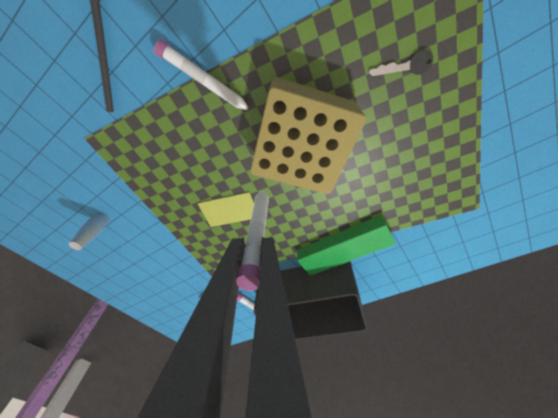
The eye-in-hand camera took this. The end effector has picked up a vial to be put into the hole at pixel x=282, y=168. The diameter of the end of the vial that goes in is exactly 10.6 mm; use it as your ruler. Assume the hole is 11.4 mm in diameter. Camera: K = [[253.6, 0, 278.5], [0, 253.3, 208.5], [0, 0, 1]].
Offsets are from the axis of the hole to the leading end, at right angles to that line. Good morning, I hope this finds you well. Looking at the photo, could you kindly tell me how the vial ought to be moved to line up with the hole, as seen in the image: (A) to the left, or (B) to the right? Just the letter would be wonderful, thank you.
B
